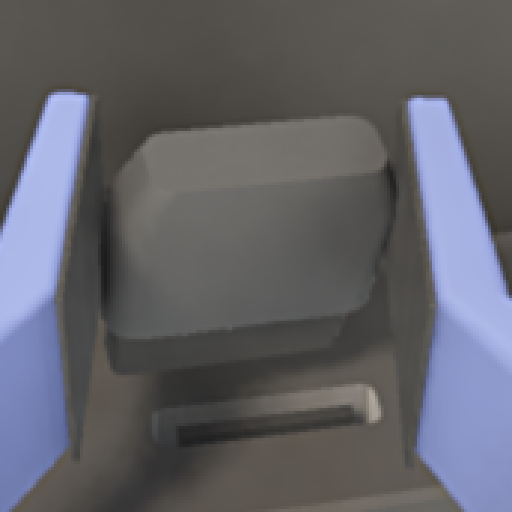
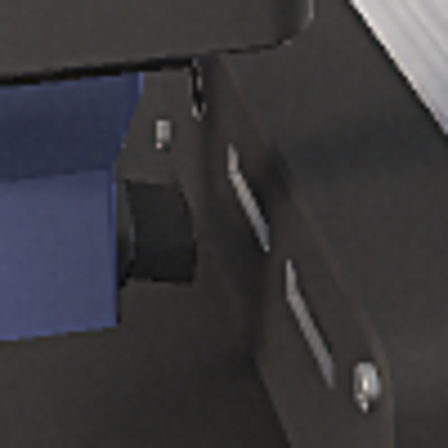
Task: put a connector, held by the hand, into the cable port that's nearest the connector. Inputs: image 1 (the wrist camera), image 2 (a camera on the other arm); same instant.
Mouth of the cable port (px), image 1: (266, 416)
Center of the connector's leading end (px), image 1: (221, 341)
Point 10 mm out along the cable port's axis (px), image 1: (269, 353)
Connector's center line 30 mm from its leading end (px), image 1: (265, 158)
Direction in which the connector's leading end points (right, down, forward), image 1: [-0.10, 0.67, 0.74]
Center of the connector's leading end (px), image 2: (186, 234)
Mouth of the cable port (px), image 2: (246, 193)
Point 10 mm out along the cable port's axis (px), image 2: (177, 201)
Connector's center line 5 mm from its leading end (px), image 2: (151, 230)
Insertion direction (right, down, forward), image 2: [0.98, -0.14, 0.17]
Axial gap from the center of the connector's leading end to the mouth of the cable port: 9.8 mm
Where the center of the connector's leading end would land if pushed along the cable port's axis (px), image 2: (254, 226)
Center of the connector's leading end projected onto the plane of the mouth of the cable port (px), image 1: (221, 402)
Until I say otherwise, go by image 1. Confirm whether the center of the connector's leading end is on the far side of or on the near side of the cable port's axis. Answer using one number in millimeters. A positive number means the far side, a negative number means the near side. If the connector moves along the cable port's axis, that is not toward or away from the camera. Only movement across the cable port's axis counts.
2.0
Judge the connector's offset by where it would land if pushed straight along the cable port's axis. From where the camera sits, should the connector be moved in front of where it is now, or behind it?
in front
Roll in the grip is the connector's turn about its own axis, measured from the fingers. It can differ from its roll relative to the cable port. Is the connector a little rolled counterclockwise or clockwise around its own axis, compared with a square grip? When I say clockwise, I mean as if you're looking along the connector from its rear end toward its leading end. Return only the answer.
Counterclockwise
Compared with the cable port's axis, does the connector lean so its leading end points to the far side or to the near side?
Far side
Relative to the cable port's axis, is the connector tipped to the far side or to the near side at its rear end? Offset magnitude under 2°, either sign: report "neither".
Near side
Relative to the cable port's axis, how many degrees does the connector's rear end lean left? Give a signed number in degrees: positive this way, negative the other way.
-8
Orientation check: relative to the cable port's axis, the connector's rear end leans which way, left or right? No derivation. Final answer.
Right
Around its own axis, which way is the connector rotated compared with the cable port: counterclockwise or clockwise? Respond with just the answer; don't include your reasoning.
Counterclockwise
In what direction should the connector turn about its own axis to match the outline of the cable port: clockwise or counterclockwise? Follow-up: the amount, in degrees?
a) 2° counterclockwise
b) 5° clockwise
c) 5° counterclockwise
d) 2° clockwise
b
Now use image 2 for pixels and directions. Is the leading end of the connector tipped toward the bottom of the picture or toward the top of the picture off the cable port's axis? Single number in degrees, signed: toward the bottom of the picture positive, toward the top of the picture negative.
13
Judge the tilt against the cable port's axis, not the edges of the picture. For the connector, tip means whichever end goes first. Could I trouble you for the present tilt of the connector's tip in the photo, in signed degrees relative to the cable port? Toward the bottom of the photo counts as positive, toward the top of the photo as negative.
+13°
